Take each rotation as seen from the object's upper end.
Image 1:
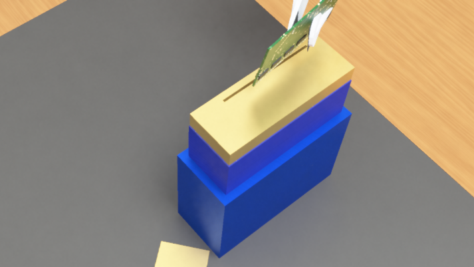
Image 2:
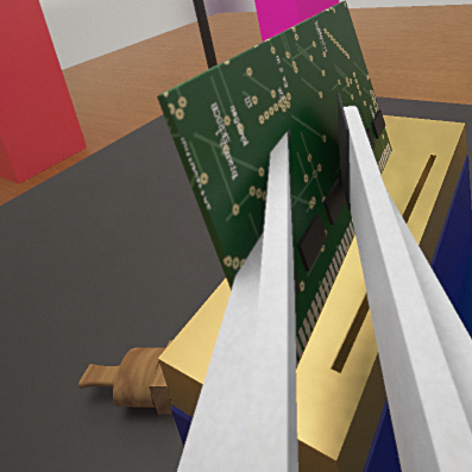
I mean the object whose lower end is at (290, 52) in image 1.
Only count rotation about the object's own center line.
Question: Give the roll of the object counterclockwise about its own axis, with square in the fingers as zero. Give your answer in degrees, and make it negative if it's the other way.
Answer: -26.5
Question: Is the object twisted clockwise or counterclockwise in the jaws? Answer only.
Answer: clockwise
